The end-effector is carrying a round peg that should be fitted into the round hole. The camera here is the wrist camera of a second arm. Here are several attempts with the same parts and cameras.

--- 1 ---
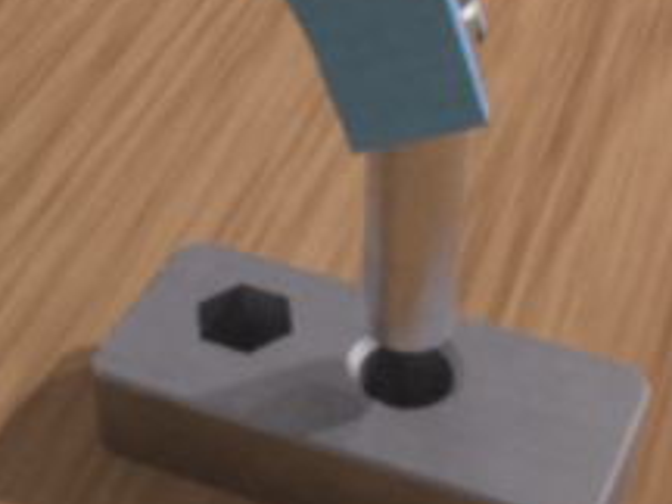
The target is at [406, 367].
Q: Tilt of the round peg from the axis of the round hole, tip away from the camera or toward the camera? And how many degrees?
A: 0 deg
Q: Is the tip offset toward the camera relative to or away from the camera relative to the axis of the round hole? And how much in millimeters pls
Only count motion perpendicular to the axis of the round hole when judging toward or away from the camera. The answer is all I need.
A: 0.0 mm
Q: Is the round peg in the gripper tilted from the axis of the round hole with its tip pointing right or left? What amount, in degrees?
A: 0 deg
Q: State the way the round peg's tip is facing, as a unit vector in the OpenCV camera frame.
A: [-0.05, 0.79, 0.61]

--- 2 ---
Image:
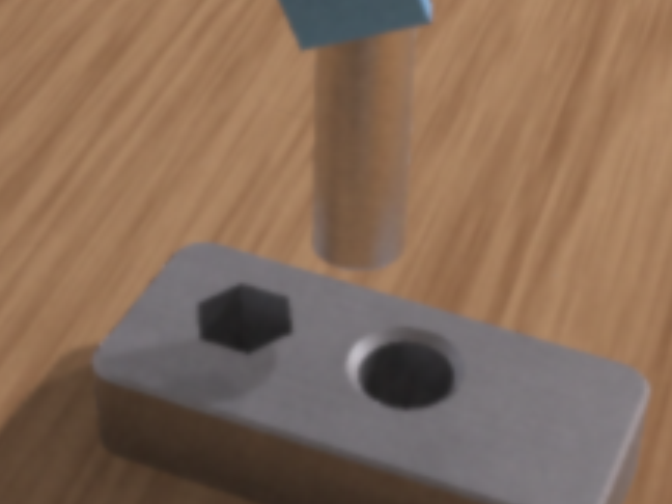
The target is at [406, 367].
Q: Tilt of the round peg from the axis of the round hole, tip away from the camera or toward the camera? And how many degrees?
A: 9 deg toward
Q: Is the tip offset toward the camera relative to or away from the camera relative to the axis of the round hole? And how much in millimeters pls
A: 8.6 mm away
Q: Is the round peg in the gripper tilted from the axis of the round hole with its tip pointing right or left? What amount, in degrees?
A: 0 deg
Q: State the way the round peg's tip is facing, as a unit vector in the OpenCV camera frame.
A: [-0.05, 0.87, 0.48]

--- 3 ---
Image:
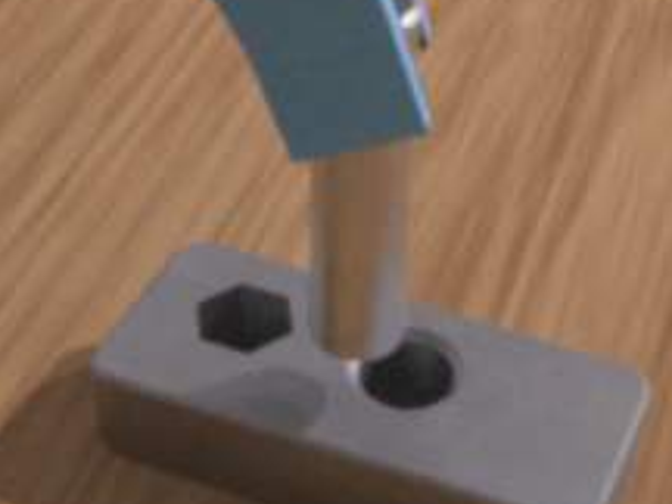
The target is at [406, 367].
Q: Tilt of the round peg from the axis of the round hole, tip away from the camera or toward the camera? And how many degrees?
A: 0 deg
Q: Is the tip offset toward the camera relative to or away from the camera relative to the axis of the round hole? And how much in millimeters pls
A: 2.6 mm toward
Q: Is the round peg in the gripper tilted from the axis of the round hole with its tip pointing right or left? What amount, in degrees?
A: 0 deg
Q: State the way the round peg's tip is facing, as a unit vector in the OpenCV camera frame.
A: [-0.05, 0.79, 0.61]

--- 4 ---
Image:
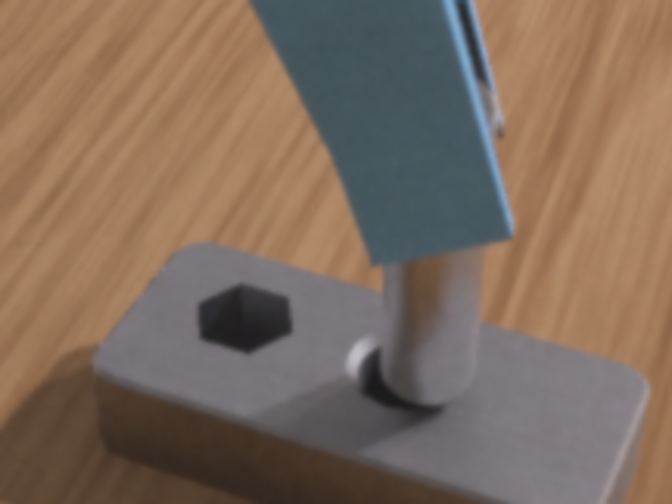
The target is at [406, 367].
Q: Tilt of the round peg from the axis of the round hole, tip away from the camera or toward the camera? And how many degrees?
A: 12 deg away
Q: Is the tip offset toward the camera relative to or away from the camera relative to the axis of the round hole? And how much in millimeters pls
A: 3.0 mm toward
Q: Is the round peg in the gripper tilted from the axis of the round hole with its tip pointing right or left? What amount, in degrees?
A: 0 deg
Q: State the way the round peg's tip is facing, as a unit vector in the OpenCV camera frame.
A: [-0.04, 0.65, 0.76]

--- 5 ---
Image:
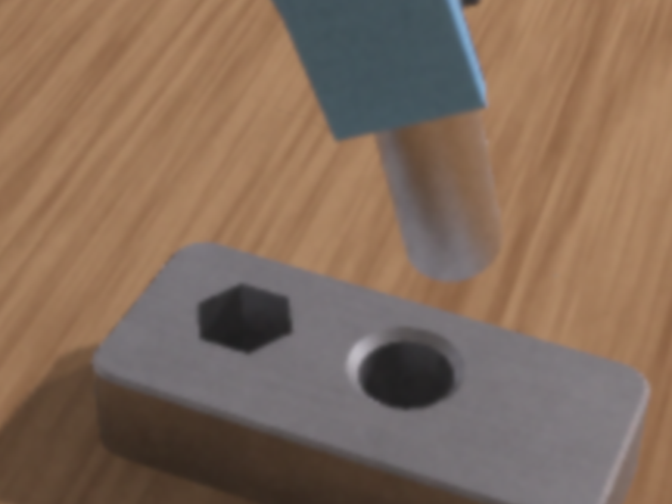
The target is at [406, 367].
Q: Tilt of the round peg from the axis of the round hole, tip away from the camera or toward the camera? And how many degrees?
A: 18 deg away
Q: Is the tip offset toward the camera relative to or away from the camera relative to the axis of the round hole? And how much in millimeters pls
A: 1.9 mm toward
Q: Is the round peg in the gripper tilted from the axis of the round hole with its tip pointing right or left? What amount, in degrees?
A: 10 deg right
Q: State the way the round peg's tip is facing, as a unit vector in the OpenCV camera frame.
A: [0.13, 0.57, 0.81]

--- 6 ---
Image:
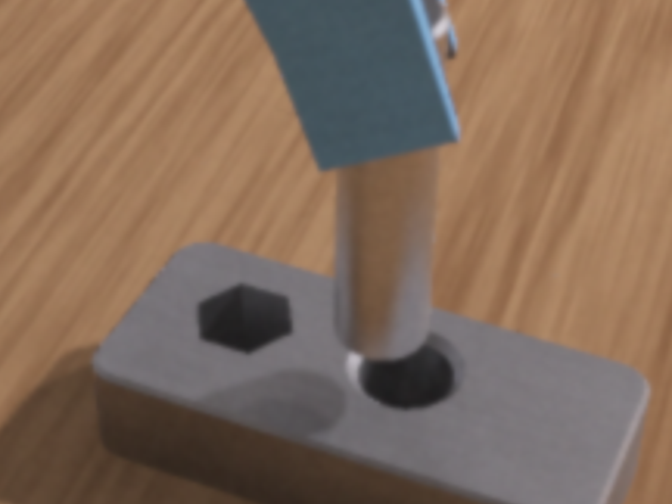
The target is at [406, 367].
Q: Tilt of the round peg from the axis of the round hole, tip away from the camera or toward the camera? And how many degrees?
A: 3 deg away
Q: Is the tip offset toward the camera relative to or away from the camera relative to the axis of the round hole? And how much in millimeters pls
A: 2.2 mm toward
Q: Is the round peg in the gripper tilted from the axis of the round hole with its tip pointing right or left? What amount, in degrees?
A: 0 deg
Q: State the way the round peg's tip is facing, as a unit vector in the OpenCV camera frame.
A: [-0.05, 0.76, 0.65]

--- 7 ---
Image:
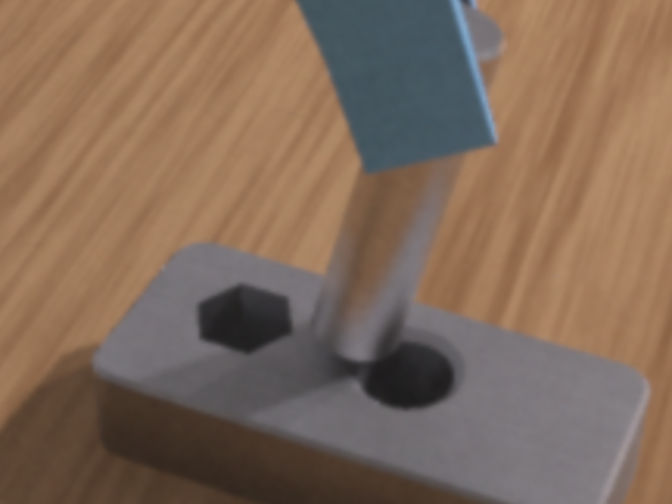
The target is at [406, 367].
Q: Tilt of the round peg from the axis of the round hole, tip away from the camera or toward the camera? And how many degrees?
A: 1 deg toward
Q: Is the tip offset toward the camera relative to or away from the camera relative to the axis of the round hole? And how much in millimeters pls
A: 5.9 mm away
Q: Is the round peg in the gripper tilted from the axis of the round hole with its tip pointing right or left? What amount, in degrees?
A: 13 deg left
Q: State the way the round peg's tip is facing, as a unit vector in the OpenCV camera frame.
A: [-0.27, 0.77, 0.57]

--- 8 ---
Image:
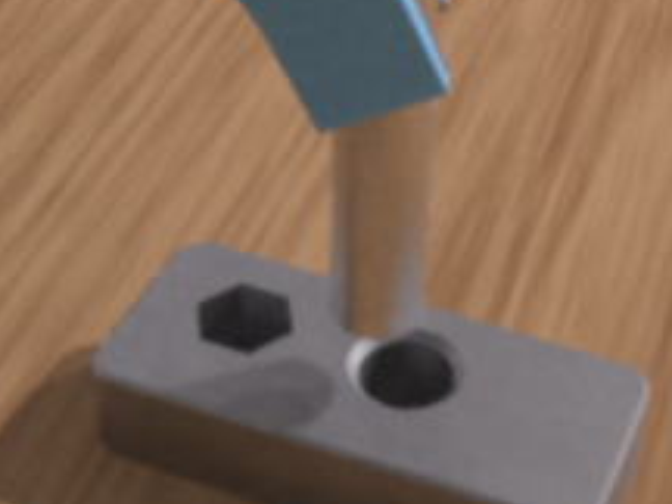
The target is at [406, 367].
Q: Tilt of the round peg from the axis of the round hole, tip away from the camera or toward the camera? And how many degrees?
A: 4 deg toward
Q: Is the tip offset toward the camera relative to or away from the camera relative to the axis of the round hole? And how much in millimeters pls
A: 0.0 mm
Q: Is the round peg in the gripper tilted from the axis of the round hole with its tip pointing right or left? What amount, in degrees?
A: 0 deg
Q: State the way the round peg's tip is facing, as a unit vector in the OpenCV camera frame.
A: [-0.04, 0.83, 0.55]
